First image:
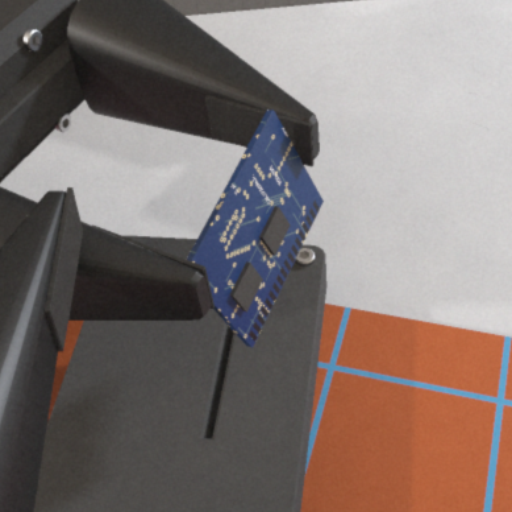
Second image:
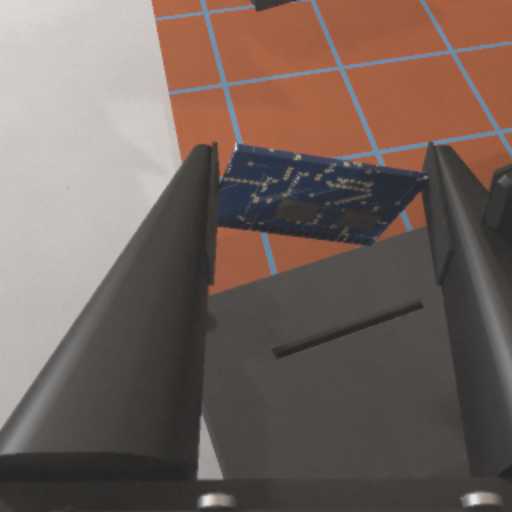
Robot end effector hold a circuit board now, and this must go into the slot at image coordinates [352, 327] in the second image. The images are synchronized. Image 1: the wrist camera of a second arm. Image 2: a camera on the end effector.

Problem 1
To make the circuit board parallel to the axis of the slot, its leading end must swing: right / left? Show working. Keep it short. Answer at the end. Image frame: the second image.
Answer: Leading end at (290, 233)
30 mm back along its center line: (331, 169)
If it were straight, that would be at (292, 142)
The difference has a component of 41.5 px right
At about 5.13 px/mm, that's 41.5 / 5.13 = 8.1 mm
Its back end leans asin(8.1 / 30) = 16° that way, so its leading end points left
Final answer: Right
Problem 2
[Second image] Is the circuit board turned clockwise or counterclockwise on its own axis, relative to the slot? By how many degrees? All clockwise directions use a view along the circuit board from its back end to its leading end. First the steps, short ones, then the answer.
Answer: Across its leading end, its midline runs from (206, 222) to (369, 243)
Matched to the slot, that would run from (209, 251) to (363, 216)
So it's rolled about 21° clockwise
Final answer: Clockwise, 21°
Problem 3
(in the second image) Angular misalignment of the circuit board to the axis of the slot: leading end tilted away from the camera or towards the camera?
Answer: Away
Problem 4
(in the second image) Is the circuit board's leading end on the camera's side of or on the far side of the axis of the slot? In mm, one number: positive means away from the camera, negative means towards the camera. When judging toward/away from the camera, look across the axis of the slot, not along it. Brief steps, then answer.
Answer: The second image: leading end at (290, 233), slot at (352, 327)
The first image: leading end at (286, 271), slot at (222, 363)
Let g be the gap along the axis, d the offset away from the second image's camera, and s the offset to the right in the second image
s ≈ -16.6 mm
In the second image it looks 18.4 mm out along the axis: 0.49 g + 0.87 d + 0.08 s = 18.4
In the first image it looks 16.9 mm out along the axis: 0.56 g - 0.62 d - 0.56 s = 16.9
Solving: g = 23.8 mm, d = 9.3 mm
Final answer: 9.3
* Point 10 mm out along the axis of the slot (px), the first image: (217, 340)
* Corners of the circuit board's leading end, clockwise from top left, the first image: (318, 200), (323, 202), (253, 347), (247, 345)
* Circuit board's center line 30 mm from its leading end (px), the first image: (234, 196)
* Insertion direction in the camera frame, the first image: [0.08, 0.66, 0.75]
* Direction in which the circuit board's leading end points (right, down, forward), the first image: [0.37, 0.52, 0.77]
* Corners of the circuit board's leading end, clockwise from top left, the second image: (206, 219), (369, 240), (369, 246), (206, 225)
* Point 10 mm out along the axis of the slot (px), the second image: (355, 306)
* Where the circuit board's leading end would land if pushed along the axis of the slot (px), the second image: (288, 289)
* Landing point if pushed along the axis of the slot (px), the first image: (292, 333)
